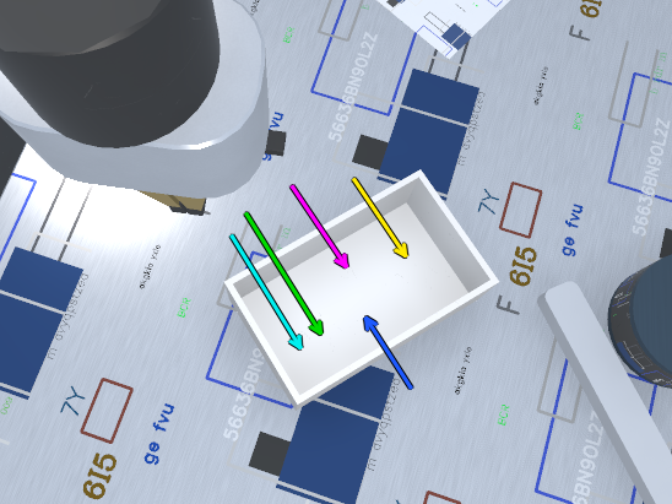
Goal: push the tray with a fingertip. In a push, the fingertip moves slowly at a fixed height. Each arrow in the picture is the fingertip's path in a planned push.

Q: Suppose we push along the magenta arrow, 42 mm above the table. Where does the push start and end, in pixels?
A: From (292, 186) to (345, 266)

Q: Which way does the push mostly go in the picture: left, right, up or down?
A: down

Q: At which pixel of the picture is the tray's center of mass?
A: (356, 293)

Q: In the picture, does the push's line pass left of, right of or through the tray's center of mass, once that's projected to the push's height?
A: Through it

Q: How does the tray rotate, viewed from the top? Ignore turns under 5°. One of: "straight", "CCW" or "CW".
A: straight
